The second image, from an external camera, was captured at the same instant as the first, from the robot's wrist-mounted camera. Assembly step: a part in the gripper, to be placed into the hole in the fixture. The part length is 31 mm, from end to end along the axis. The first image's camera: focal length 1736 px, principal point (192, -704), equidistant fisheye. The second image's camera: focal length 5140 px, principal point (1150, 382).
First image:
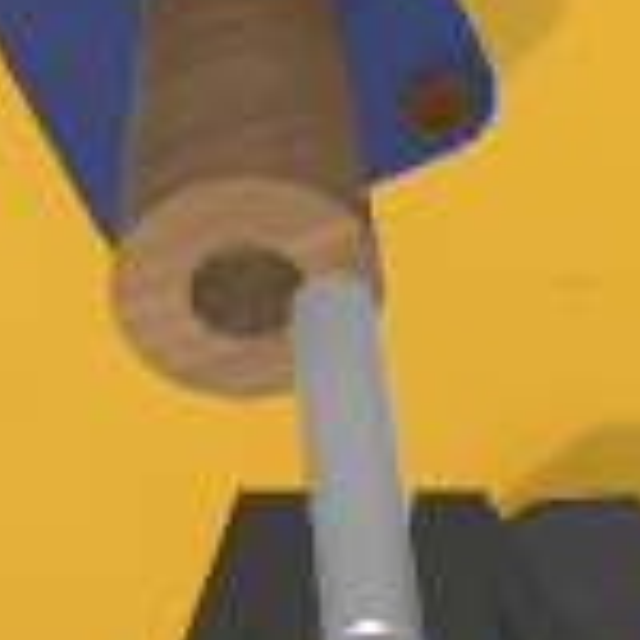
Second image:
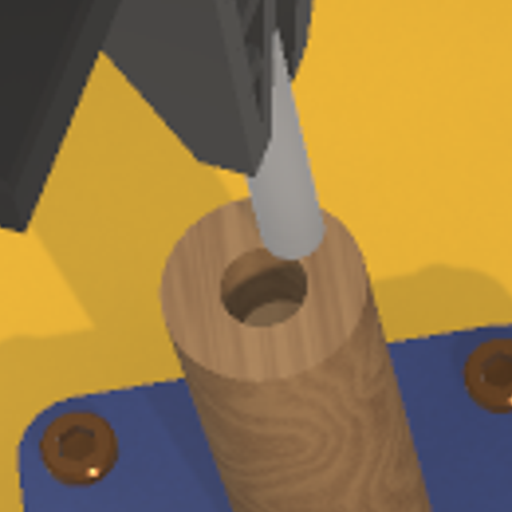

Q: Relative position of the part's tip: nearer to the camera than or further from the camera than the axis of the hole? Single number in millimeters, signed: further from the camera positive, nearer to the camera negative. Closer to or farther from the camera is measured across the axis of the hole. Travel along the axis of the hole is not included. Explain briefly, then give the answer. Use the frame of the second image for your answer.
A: The second image: tip at (293, 232), hole at (263, 287)
The first image: tip at (332, 304), hole at (246, 292)
Let g be the gap along the axis, d the offset away from the second image's camera, and s the offset to the right in the second image
s ≈ 3.4 mm
In the second image it looks 3.4 mm out along the axis: 0.45 g + 0.89 d - 0.01 s = 3.4
In the first image it looks 1.0 mm out along the axis: 0.52 g - 0.43 d + 0.74 s = 1.0
Solving: g = 0.2 mm, d = 3.8 mm
Answer: 3.8
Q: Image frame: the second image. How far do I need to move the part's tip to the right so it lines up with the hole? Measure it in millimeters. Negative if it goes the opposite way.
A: -3.4
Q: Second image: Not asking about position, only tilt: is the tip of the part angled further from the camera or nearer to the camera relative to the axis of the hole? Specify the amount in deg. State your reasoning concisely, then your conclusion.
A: Tip at (293, 232)
10 mm back along its center line: (278, 175)
If it were straight, that would be at (275, 174)
The difference has a component of 1.7 px nearer to the camera
At about 11.63 px/mm, that's 1.7 / 11.63 = 0.1 mm
Its rear end leans asin(0.1 / 10) = 1° that way, so its tip points further from the camera
Answer: further, 1°
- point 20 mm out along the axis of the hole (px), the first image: (252, 492)
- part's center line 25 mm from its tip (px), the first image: (361, 576)
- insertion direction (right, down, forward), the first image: [0.01, 0.03, 1.00]
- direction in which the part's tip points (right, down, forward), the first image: [0.02, 0.01, 1.00]
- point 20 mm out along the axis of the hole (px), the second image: (227, 170)
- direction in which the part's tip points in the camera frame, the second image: [-0.04, 0.41, 0.91]
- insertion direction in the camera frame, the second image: [-0.02, 0.42, 0.91]
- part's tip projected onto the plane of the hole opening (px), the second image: (293, 233)
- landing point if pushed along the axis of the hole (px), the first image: (331, 302)
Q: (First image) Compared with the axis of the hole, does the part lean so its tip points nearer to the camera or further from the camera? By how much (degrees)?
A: nearer, 1°
